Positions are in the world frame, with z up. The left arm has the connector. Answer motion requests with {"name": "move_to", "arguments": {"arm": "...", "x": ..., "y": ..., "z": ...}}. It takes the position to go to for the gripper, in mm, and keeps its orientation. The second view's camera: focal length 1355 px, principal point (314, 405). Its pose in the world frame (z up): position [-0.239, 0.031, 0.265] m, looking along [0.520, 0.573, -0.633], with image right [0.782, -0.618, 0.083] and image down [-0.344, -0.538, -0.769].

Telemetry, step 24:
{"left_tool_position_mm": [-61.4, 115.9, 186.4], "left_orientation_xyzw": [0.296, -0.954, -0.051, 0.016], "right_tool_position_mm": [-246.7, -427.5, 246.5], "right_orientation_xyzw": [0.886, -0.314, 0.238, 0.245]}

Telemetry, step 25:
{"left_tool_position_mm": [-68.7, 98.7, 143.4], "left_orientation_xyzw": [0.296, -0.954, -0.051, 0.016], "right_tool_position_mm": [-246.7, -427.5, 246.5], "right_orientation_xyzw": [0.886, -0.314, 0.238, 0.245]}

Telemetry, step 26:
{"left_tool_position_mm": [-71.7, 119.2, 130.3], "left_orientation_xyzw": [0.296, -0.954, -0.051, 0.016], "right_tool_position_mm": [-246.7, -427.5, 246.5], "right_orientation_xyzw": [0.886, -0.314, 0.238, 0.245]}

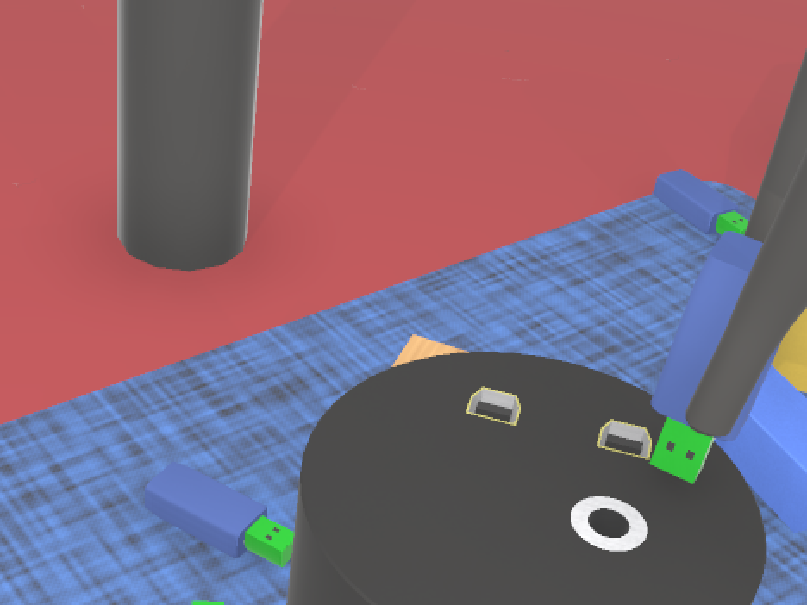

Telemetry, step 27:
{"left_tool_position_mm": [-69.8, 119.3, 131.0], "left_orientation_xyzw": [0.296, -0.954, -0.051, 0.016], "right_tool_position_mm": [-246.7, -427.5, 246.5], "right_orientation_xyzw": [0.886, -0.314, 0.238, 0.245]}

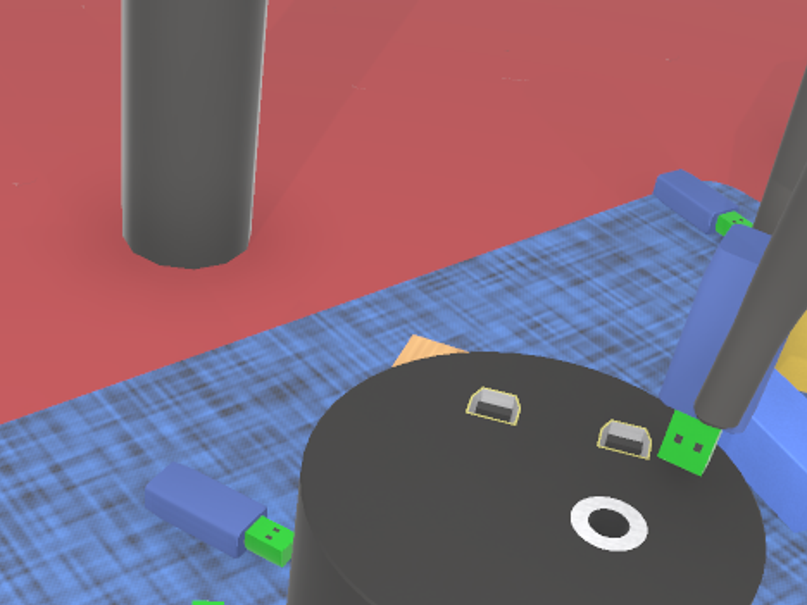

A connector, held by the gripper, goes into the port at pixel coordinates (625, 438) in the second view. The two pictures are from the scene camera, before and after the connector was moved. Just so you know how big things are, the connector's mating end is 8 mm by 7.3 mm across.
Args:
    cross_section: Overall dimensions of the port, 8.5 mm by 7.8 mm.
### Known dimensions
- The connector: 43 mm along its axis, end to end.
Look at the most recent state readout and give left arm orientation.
[0.296, -0.954, -0.051, 0.016]
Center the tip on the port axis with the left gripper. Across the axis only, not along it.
{"name": "move_to", "arguments": {"arm": "left", "x": -72.6, "y": 129.9, "z": 131.0}}
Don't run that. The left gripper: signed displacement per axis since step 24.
[-8.4, 3.4, -55.4]
